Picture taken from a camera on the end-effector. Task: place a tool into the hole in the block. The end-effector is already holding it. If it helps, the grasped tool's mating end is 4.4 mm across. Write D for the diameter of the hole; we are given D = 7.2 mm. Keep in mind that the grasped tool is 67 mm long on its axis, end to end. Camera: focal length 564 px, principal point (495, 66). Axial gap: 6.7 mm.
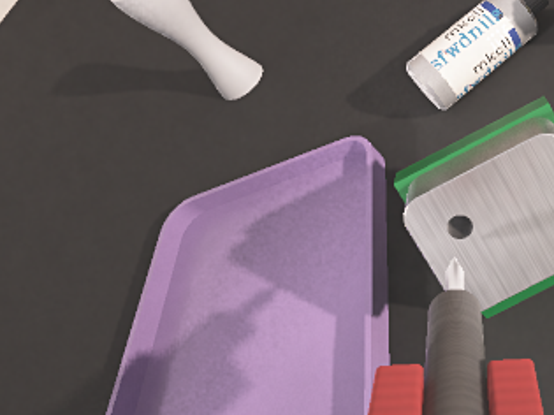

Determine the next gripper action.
Move the tool 2 mm right and 6 mm to the near side. Then guide it straight in.
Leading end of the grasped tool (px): (454, 258)
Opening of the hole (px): (460, 227)
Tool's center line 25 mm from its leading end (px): (454, 318)
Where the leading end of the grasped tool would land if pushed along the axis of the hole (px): (454, 246)
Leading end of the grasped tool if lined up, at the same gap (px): (460, 239)
